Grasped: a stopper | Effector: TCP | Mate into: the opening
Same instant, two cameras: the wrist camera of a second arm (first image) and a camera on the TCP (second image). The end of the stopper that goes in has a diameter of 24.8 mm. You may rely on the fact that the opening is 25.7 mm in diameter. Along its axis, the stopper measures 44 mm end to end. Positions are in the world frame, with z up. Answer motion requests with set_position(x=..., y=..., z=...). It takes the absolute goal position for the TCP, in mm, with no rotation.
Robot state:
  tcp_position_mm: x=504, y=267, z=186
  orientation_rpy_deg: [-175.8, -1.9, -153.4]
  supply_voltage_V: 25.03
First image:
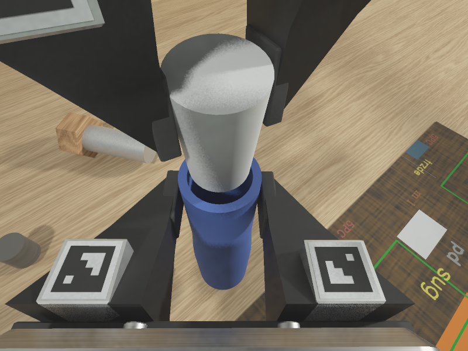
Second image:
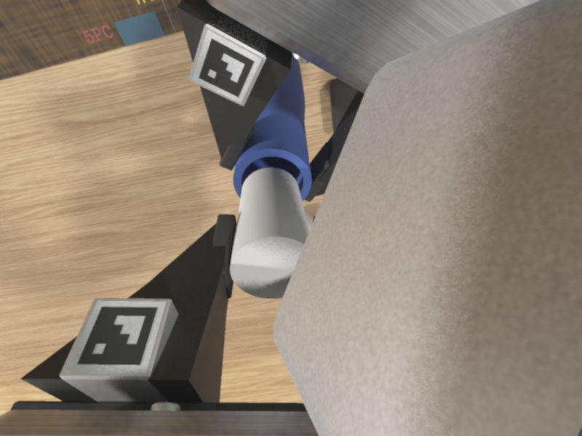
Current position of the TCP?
x=504, y=267, z=186
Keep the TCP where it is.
set_position(x=504, y=267, z=186)
